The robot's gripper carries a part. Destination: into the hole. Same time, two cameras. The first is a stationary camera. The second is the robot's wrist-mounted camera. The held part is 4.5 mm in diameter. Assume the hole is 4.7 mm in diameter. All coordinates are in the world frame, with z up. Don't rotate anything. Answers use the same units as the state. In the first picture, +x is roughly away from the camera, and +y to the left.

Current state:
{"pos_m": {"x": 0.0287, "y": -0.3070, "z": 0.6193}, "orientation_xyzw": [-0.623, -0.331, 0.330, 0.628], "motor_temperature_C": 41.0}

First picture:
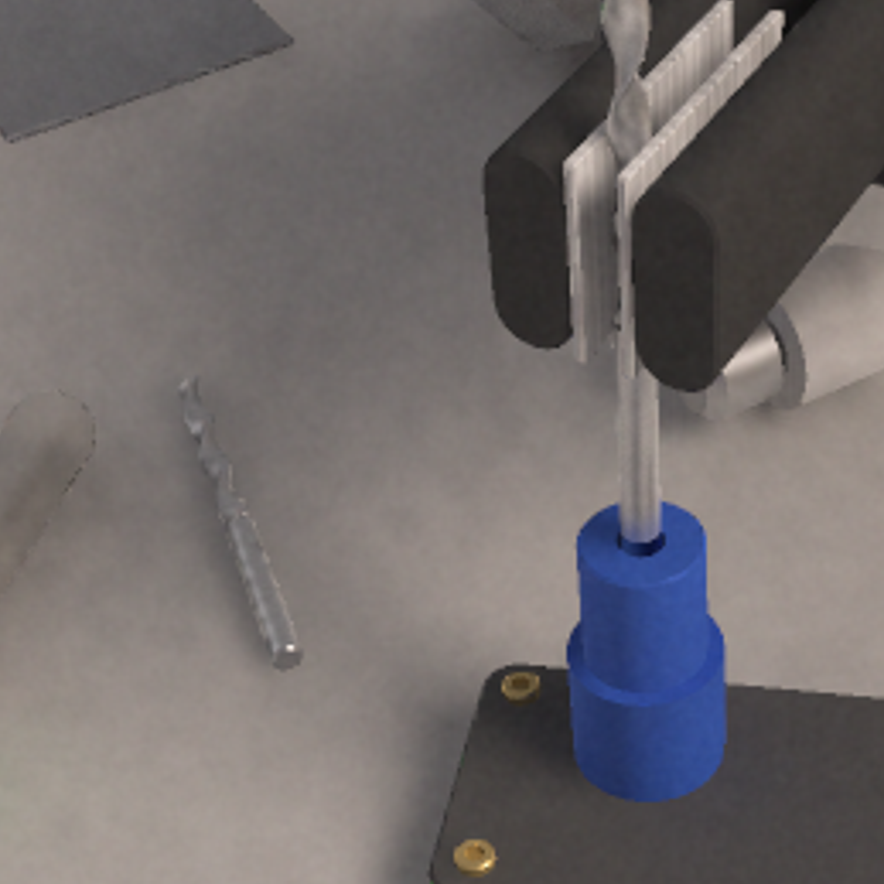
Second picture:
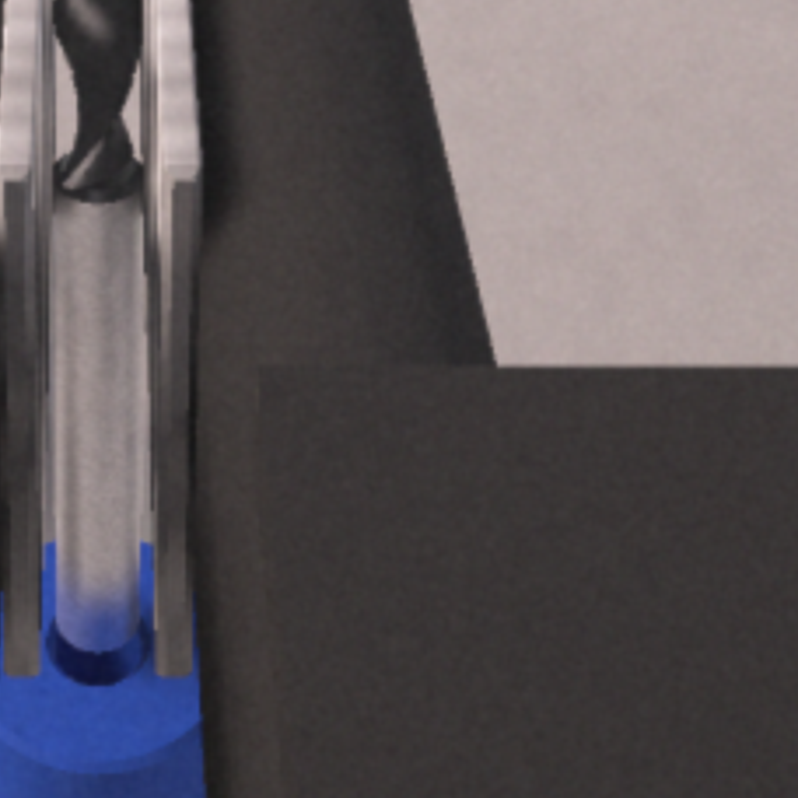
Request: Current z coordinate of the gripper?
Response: 0.6193
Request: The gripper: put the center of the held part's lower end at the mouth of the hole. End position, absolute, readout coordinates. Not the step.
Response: {"x": 0.0288, "y": -0.3070, "z": 0.6181}
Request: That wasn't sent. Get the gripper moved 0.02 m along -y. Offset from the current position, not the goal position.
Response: {"x": 0.0000, "y": -0.0200, "z": 0.0000}
